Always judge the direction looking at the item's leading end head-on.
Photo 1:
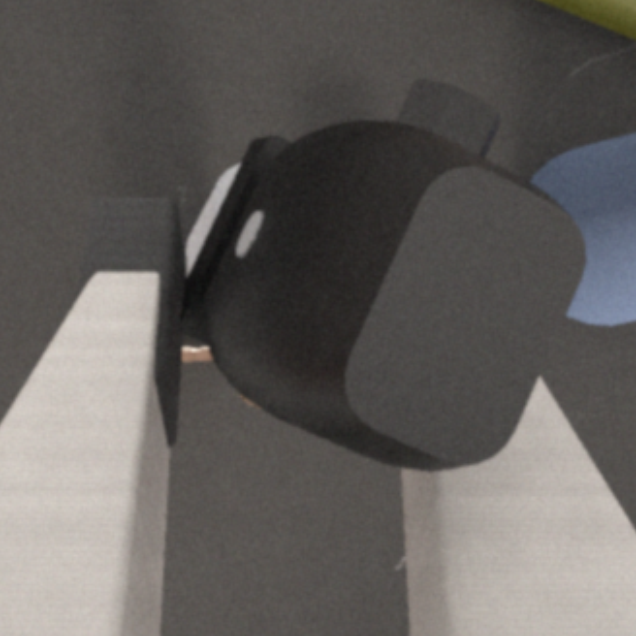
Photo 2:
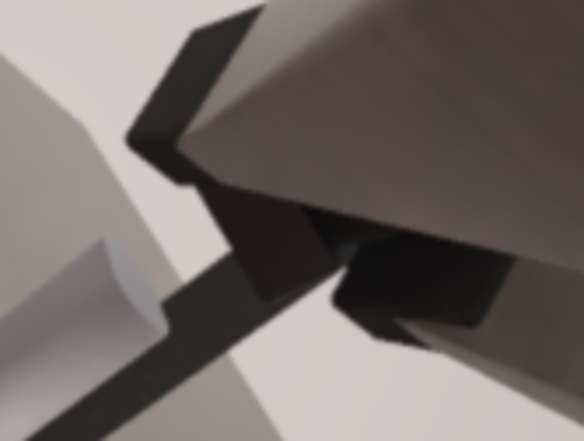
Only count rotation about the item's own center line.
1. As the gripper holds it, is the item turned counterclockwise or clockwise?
counterclockwise
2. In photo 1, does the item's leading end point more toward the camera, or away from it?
away
